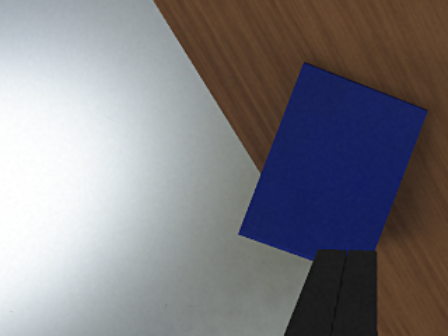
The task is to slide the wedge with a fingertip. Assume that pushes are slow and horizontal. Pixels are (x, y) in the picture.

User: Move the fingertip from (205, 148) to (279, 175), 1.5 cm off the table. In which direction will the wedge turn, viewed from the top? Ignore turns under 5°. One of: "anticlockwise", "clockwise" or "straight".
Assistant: straight
